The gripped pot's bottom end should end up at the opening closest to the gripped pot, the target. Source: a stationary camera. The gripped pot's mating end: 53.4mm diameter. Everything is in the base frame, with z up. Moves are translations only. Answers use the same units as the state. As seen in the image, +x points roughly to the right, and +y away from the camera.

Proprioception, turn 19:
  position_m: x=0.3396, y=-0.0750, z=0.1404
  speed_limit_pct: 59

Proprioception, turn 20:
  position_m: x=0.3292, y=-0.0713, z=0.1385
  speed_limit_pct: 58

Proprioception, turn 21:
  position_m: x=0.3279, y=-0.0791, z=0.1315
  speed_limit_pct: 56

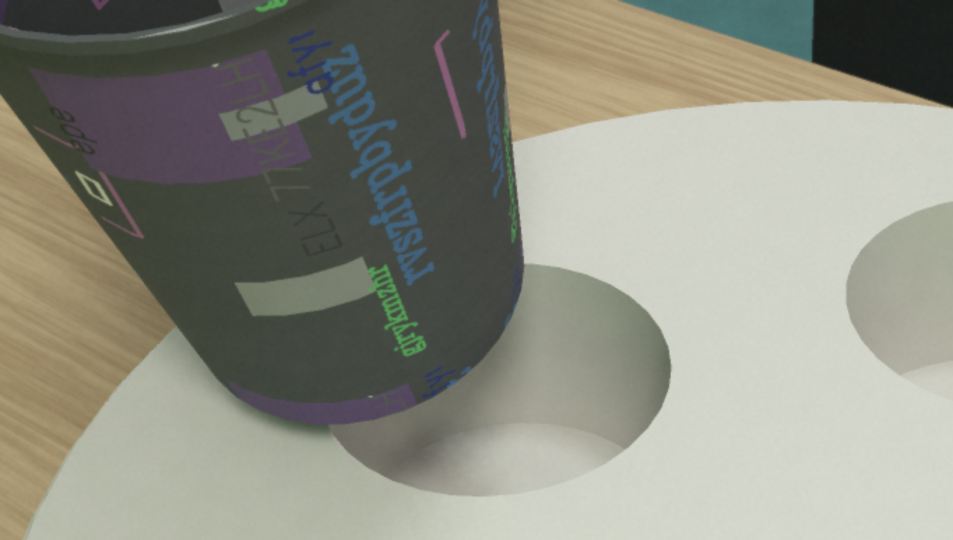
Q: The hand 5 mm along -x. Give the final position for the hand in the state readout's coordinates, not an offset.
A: x=0.3229, y=-0.0791, z=0.1315
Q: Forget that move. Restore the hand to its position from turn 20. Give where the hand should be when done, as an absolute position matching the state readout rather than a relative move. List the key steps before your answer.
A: Now at x=0.3279, y=-0.0791, z=0.1315
Move by x=0.0013, y=0.0078, z=0.0070
x: 0.3279 + 0.0013 = 0.3292
y: -0.0791 + 0.0078 = -0.0713
z: 0.1315 + 0.0070 = 0.1385
So: x=0.3292, y=-0.0713, z=0.1385
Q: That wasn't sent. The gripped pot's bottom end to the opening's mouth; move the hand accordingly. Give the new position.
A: x=0.3475, y=-0.0886, z=0.1171
